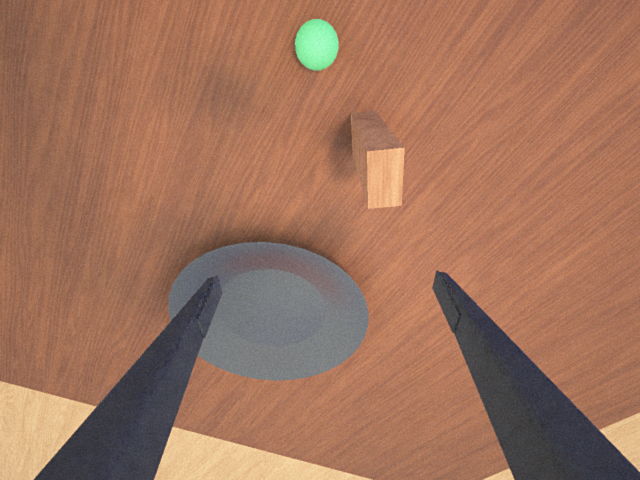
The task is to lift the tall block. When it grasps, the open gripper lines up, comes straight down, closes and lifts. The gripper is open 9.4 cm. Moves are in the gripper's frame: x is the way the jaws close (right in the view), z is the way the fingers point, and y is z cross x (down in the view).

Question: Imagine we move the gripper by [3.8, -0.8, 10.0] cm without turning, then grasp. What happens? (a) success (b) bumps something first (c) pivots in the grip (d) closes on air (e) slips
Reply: a

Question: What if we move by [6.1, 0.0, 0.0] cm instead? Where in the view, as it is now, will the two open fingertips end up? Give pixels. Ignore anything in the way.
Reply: [358, 280] and [575, 276]

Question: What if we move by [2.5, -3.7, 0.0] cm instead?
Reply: [267, 209] and [520, 202]
